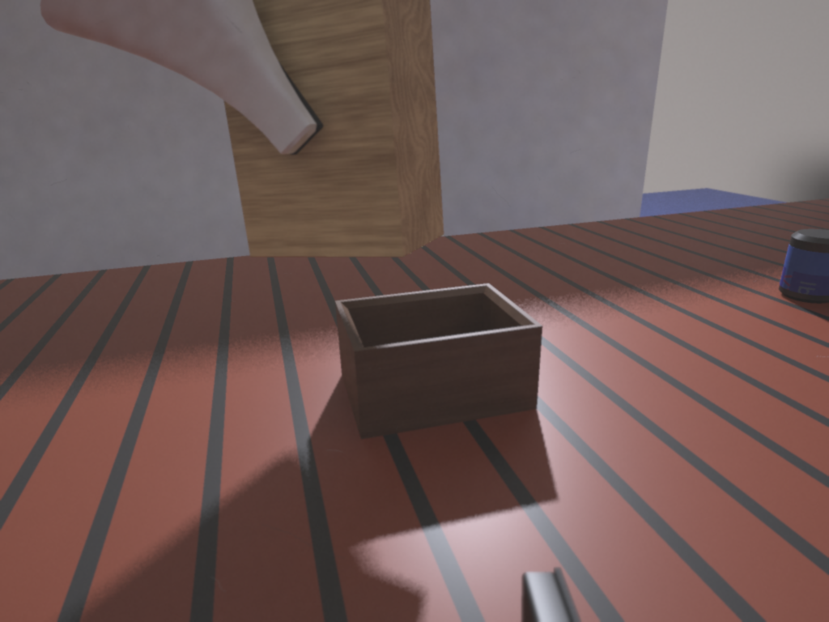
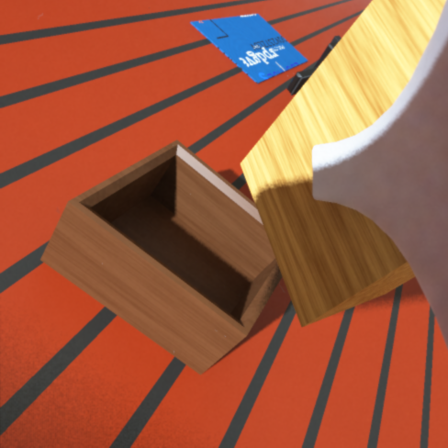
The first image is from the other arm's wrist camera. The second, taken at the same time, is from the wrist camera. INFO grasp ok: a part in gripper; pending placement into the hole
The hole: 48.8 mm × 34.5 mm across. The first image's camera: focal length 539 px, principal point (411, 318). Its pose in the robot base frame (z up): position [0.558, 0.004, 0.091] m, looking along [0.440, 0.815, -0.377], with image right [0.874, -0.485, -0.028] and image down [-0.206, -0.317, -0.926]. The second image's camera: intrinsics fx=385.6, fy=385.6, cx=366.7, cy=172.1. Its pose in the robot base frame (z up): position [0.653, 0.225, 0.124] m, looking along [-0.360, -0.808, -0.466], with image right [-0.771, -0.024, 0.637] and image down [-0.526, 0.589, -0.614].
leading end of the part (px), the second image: (314, 231)
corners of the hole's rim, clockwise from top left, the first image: (347, 303), (483, 287), (526, 322), (364, 344)
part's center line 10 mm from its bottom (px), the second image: (335, 214)
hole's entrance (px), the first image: (431, 312)
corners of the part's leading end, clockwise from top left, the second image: (239, 164), (324, 165), (384, 294), (301, 327)
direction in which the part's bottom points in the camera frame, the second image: [-0.64, 0.55, 0.54]
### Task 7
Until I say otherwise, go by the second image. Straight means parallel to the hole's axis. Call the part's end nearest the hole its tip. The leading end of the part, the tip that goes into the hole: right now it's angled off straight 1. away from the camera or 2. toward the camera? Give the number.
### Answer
1
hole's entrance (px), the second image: (207, 226)
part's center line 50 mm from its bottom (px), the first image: (329, 55)
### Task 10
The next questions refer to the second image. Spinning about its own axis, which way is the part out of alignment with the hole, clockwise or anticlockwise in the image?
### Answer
It's out clockwise.
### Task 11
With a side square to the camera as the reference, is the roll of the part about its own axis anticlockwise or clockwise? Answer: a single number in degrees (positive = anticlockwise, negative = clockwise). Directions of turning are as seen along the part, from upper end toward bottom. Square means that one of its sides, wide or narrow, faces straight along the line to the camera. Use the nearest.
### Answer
-23
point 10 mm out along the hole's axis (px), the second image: (222, 207)
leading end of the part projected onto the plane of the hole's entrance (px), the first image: (356, 322)
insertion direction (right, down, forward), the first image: [0.03, 0.93, 0.38]
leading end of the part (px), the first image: (350, 245)
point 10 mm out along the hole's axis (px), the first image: (430, 282)
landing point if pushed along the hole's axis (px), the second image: (271, 273)
